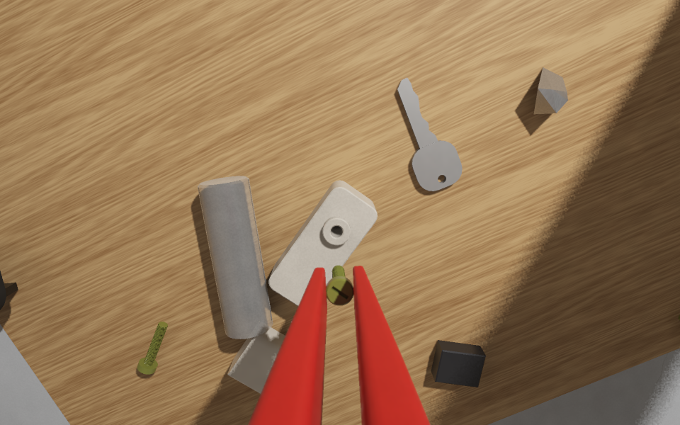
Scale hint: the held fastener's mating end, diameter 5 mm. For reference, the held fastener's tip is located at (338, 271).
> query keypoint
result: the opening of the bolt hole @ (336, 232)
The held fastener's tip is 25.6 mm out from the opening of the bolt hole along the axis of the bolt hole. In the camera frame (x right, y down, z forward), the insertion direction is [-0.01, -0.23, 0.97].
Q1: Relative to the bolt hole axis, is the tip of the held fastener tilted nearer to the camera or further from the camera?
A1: further

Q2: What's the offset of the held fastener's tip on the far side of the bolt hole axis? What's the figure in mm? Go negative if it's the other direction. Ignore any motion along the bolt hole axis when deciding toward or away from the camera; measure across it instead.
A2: 8.8

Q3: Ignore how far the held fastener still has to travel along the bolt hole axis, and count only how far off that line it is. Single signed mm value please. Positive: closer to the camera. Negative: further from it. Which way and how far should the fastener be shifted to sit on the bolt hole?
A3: 8.8

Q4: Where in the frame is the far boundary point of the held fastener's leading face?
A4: (338, 276)

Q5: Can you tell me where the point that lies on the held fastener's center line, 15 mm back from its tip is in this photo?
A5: (339, 282)

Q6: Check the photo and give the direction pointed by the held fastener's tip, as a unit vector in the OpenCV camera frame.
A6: [-0.02, -0.15, 0.99]

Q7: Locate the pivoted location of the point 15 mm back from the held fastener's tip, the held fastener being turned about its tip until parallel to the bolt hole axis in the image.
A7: (338, 285)

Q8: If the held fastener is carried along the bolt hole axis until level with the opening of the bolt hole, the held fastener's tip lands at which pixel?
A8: (337, 251)
